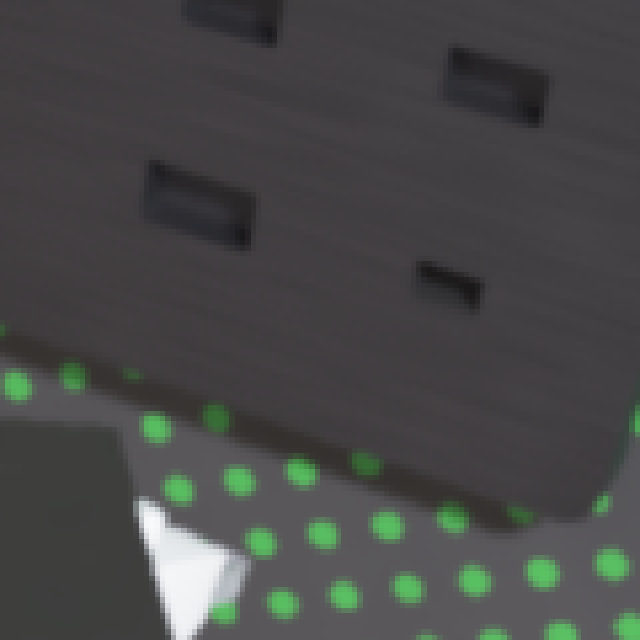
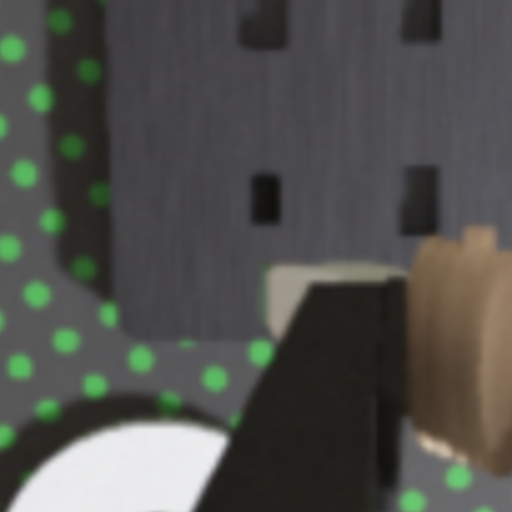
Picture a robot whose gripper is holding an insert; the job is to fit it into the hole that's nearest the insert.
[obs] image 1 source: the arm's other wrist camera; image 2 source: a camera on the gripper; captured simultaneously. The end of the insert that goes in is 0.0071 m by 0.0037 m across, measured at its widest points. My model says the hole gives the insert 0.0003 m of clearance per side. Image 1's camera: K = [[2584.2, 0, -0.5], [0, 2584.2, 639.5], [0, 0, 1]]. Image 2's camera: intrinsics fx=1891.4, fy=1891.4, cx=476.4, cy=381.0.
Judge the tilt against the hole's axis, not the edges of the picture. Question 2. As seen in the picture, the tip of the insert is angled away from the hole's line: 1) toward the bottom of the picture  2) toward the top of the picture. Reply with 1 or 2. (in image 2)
1

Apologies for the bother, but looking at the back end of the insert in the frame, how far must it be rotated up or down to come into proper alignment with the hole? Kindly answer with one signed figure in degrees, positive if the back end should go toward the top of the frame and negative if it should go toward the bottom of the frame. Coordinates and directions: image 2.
-3°

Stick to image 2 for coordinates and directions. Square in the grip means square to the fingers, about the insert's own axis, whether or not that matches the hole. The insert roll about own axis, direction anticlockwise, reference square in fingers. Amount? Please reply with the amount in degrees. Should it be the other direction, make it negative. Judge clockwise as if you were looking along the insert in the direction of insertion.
0

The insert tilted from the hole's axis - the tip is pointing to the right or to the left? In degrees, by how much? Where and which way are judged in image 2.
left, 23°

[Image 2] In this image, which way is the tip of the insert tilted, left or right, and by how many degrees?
Left, 23 degrees

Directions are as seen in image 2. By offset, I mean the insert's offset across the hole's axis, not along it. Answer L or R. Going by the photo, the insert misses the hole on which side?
R

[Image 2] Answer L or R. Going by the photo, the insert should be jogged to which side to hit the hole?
L
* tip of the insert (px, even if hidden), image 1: (210, 562)
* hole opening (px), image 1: (446, 287)
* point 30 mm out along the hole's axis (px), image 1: (343, 412)
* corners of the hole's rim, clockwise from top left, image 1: (416, 258), (485, 281), (476, 316), (407, 294)
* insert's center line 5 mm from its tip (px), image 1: (188, 568)
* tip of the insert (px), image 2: (271, 290)
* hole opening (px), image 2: (265, 199)
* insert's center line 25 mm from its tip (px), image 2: (361, 319)
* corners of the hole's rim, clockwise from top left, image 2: (250, 173), (279, 173), (280, 225), (251, 225)
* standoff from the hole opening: 64.4 mm
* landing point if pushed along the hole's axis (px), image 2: (285, 203)
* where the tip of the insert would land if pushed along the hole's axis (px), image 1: (457, 264)
